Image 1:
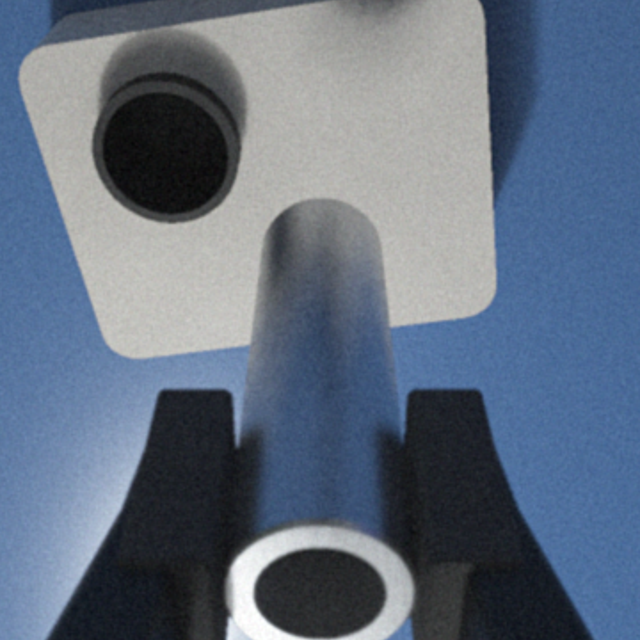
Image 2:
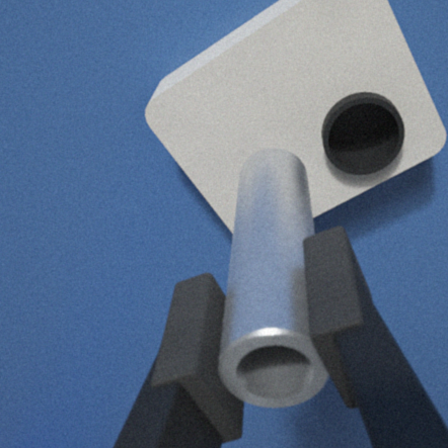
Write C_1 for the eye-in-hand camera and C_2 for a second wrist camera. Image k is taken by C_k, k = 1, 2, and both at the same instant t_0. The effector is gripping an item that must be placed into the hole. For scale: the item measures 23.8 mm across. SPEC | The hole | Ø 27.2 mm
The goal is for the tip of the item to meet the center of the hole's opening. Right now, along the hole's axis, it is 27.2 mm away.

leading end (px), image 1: [321, 254]
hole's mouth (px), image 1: [165, 155]
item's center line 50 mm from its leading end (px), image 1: [320, 401]
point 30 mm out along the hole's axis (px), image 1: [143, 214]
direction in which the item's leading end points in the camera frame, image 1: [0.00, -0.59, 0.81]
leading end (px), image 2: [273, 179]
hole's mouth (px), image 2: [363, 138]
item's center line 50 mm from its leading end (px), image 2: [274, 263]
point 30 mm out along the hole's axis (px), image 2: [376, 172]
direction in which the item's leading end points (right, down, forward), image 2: [0.00, -0.58, 0.81]
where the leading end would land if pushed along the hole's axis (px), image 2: [273, 148]
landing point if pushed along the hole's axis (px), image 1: [322, 198]

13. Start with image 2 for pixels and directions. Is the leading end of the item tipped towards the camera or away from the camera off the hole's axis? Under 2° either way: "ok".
ok

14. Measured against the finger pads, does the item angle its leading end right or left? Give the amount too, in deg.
left, 0.3°
